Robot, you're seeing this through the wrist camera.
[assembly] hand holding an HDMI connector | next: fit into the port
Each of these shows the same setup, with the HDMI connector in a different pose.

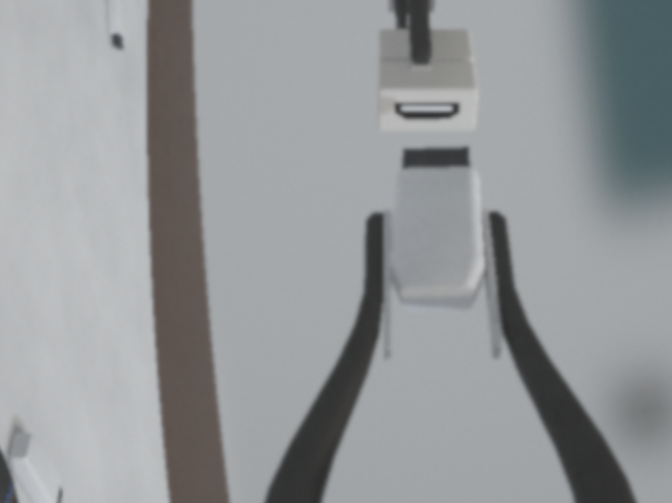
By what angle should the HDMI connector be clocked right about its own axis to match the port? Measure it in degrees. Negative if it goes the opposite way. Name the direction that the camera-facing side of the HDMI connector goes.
4
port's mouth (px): (427, 111)

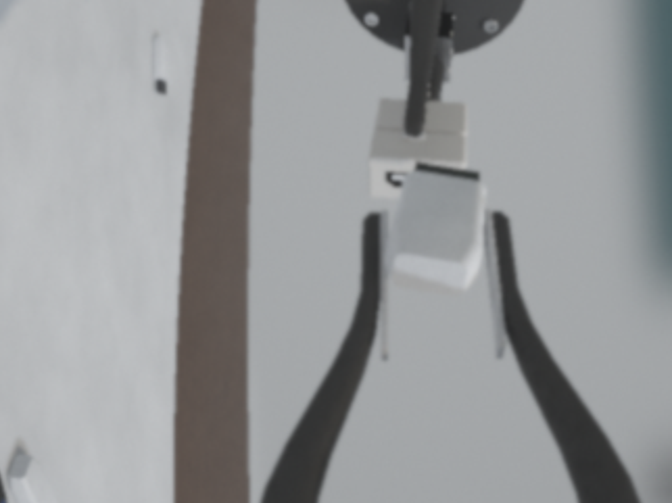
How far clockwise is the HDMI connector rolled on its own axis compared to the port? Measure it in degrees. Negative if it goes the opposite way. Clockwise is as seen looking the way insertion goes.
5
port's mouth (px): (416, 181)

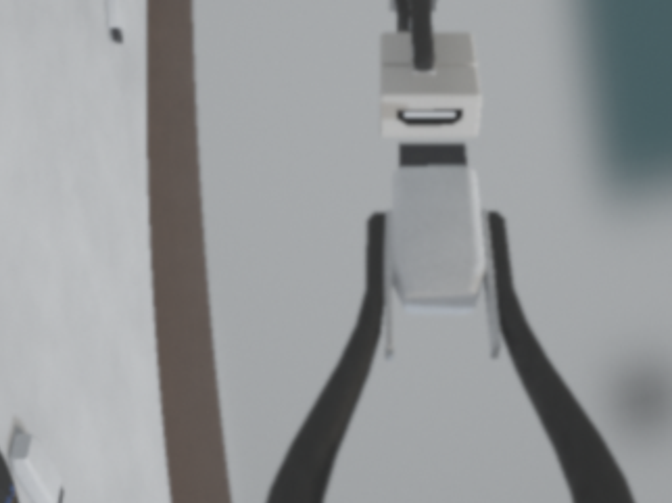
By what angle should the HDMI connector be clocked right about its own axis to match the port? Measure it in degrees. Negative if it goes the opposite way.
0
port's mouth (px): (429, 117)

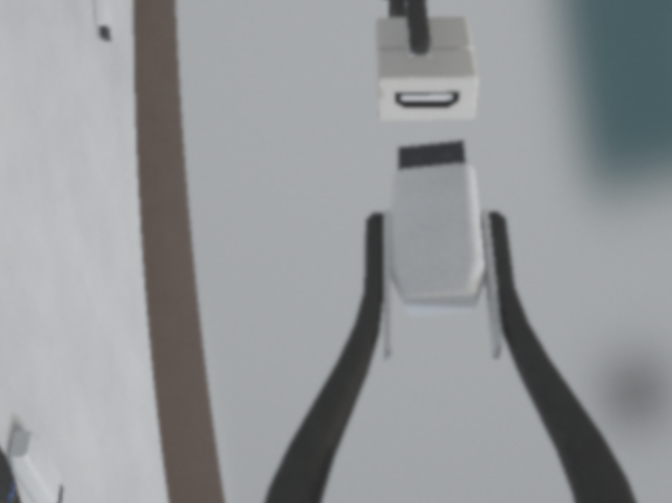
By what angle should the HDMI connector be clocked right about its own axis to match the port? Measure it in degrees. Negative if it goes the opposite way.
8
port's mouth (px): (427, 100)

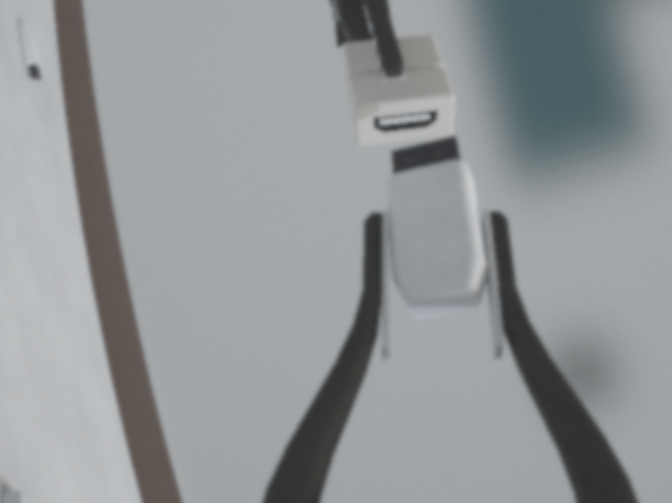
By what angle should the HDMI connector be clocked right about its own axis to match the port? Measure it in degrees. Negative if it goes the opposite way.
16
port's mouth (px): (405, 122)

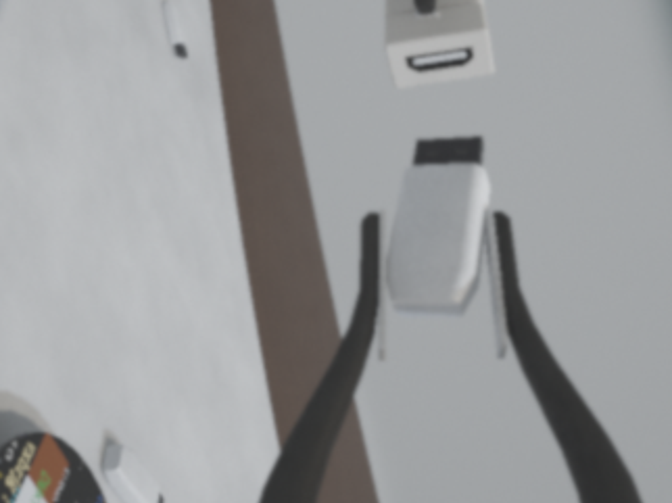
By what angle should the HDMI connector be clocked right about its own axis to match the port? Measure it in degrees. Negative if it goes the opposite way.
4
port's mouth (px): (440, 60)

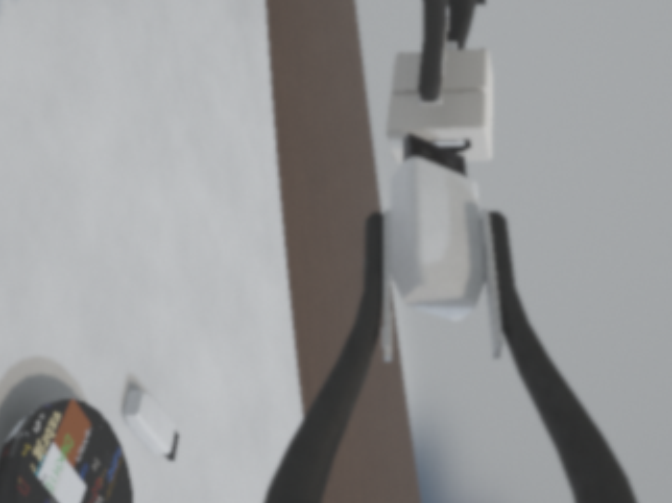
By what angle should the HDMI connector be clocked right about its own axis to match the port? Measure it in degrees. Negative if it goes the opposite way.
-41
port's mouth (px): (438, 146)
